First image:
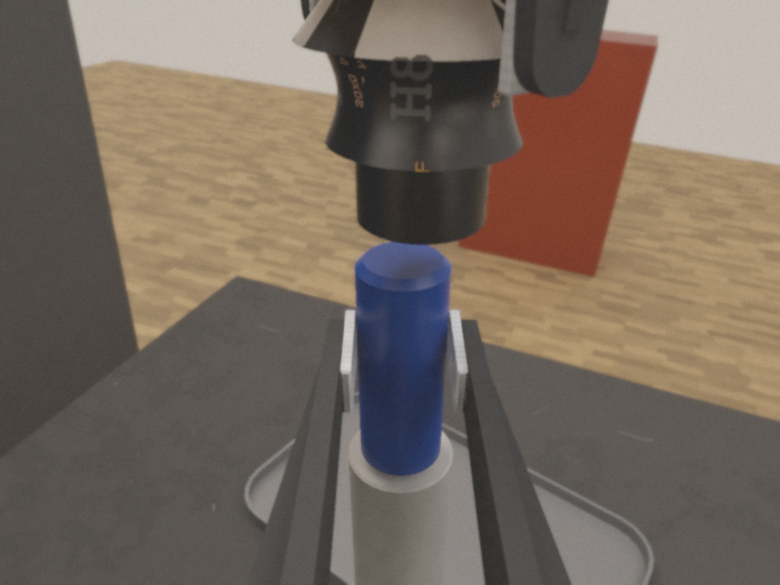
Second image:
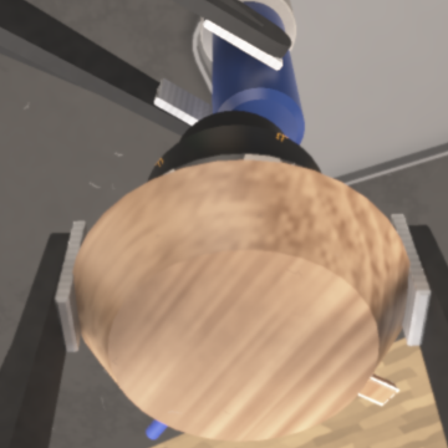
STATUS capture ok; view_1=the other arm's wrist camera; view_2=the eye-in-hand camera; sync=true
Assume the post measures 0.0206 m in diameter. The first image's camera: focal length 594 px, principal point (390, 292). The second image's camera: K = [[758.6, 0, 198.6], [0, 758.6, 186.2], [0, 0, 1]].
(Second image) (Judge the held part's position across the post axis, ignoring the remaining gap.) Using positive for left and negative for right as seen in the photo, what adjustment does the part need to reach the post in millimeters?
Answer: -6.0 mm
